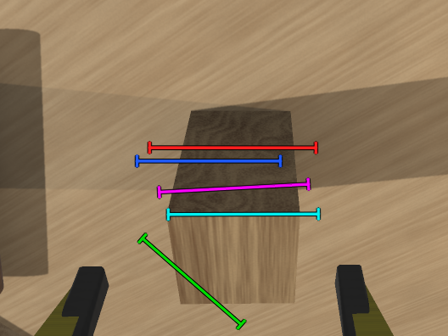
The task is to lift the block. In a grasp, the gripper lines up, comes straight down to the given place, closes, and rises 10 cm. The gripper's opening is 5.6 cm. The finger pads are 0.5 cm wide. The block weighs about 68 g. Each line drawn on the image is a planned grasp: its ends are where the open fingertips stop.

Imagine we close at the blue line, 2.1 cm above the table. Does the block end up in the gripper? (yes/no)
no
